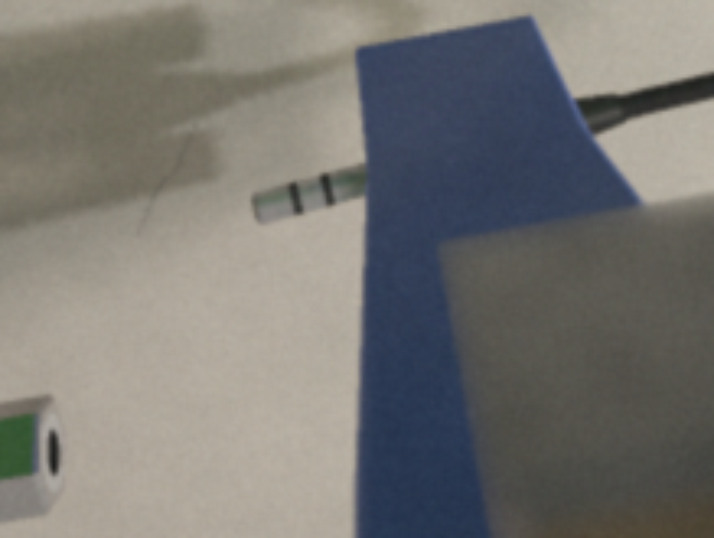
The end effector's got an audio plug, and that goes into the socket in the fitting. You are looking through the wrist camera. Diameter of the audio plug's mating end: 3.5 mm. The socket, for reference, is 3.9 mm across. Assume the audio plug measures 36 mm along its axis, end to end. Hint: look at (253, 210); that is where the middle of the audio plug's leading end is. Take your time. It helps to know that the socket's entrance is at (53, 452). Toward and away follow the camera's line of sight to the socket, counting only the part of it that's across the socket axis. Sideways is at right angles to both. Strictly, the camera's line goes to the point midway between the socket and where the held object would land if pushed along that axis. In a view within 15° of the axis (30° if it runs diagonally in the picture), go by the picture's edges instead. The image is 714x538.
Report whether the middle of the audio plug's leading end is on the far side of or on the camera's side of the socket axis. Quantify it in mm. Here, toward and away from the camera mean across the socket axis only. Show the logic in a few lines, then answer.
Tip at (253, 210), socket at (53, 452)
Gap along the axis ≈ 18.3 mm
Pushed straight in, it lands at (86, 238)
Its miss has a component of 47.4 px away from the camera
Scale that way ≈ 2.94 px/mm
Offset = 47.4 / 2.94 = 16.1 mm
Final answer: Far side, 16.1 mm

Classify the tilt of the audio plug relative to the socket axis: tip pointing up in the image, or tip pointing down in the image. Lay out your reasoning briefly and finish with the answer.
Tip at (253, 210)
10 mm back along its center line: (343, 185)
If it were straight, that would be at (345, 195)
The difference has a component of 10.5 px up in the image
At about 9.61 px/mm, that's 10.5 / 9.61 = 1.1 mm
Its back end leans asin(1.1 / 10) = 6° that way, so its tip points down in the image
Final answer: Down

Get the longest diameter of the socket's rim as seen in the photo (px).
49 px

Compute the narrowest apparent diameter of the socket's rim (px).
13 px

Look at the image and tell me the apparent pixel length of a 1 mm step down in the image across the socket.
12.4

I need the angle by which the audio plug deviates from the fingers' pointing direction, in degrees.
98 deg
